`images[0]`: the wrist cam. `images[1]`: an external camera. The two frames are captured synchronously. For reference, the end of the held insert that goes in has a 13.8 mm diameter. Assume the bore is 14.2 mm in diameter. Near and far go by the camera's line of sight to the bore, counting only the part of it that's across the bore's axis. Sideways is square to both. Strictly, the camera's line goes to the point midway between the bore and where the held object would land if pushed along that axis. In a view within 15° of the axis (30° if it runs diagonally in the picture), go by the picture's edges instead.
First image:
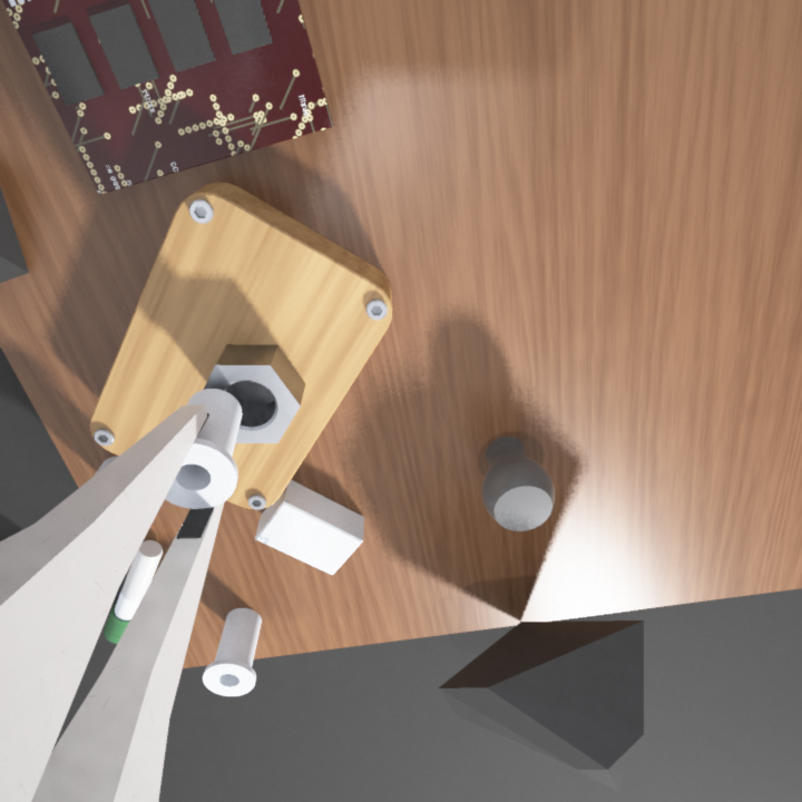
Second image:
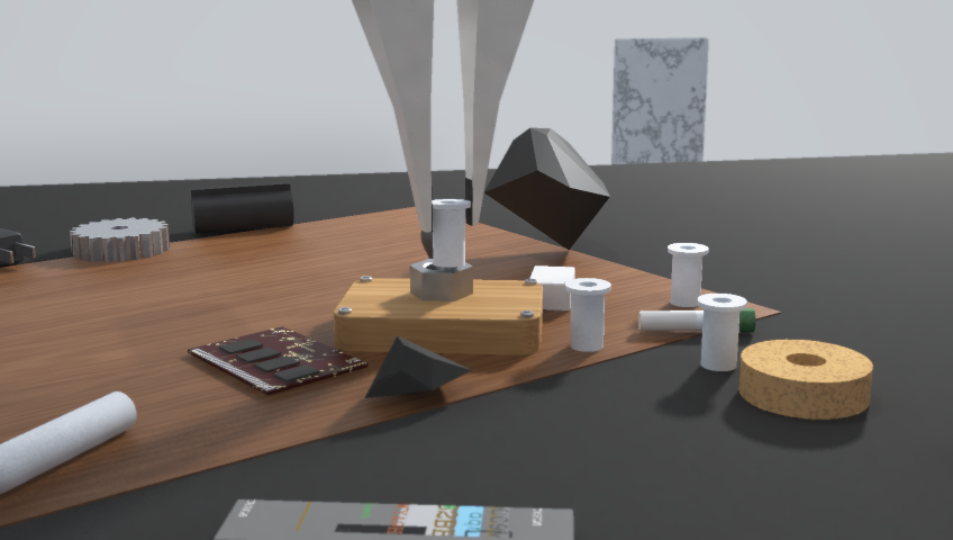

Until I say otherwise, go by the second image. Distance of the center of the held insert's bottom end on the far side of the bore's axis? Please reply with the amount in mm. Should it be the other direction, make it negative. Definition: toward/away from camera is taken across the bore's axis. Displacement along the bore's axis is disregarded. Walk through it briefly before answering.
The second image: tip at [449, 264], bore at [441, 265]
The first image: tip at [214, 411], bore at [247, 405]
Let g be the gap along the axis, d the offset away from the second image's camera, and s the offset to the right in the second image
s ≈ 3.4 mm
In the second image it looks 0.6 mm out along the axis: 0.97 g + 0.26 d = 0.6
In the first image it looks -7.3 mm across the axis (right is positive): 1.0 d = -7.3
Solving: g = 2.6 mm, d = -7.3 mm
So: -7.3

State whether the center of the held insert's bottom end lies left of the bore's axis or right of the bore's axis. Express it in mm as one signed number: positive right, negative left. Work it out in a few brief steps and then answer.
Tip at [449, 264], bore at [441, 265]
Gap along the axis ≈ 2.5 mm
Pushed straight in, it lands at [449, 269]
Its miss has a component of 8.0 px right
Scale that way ≈ 2.33 px/mm
Offset = 8.0 / 2.33 = 3.4 mm
So: 3.4

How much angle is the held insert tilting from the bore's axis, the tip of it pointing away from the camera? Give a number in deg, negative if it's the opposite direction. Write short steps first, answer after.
If it were straight, the held insert would be seen about 75° from end-on
It's seen about 80° from end-on
Its rear end leans 80 - 75 = 5° away from the camera, so its tip points towards the camera
So: -5
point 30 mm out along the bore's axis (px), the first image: [220, 475]
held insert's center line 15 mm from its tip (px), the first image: [203, 445]
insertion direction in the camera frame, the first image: [-0.03, -0.50, 0.87]
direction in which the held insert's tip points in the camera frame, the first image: [-0.09, -0.53, 0.84]
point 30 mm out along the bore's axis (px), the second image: [440, 197]
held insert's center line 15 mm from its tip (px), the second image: [449, 229]
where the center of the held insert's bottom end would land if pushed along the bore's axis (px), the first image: [217, 406]
